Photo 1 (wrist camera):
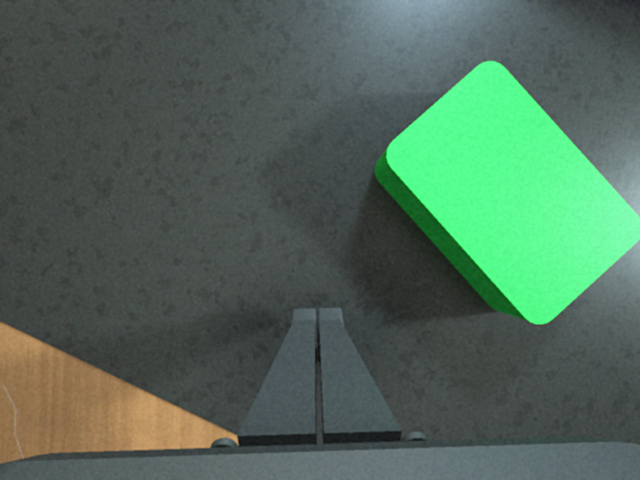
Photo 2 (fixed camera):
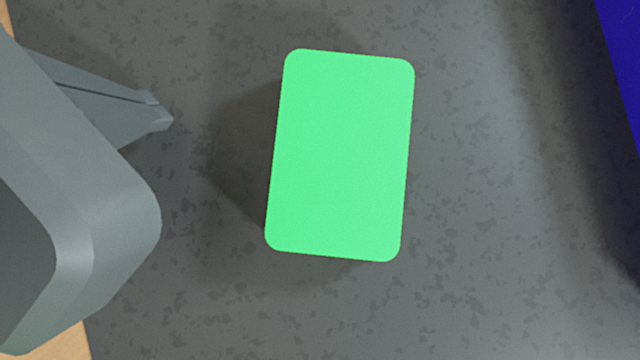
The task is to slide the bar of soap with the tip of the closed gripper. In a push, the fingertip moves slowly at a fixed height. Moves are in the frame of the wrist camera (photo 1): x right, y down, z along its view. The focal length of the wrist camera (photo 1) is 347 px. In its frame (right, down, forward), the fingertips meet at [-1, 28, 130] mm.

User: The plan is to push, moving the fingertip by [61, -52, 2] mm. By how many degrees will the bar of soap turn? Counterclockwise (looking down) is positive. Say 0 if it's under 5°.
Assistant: -20
